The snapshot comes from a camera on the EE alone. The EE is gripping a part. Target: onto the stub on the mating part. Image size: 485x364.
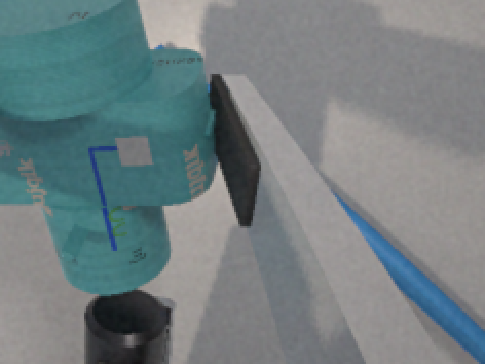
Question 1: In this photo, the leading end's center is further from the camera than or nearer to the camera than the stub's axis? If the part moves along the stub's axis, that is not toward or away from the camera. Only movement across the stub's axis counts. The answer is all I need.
further
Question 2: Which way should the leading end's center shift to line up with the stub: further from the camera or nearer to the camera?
nearer
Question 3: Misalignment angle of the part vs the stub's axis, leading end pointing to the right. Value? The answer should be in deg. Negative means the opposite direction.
+13
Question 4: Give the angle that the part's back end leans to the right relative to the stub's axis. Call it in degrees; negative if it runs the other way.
-13
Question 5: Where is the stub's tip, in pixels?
[126, 310]
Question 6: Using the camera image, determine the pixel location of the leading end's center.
[116, 256]
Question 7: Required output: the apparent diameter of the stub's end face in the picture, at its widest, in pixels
68
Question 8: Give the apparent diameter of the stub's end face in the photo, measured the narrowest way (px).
47
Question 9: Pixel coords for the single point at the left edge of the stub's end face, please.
[92, 309]
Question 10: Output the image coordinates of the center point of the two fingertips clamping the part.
[81, 101]
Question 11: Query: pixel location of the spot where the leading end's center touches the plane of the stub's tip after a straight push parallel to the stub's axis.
[114, 294]
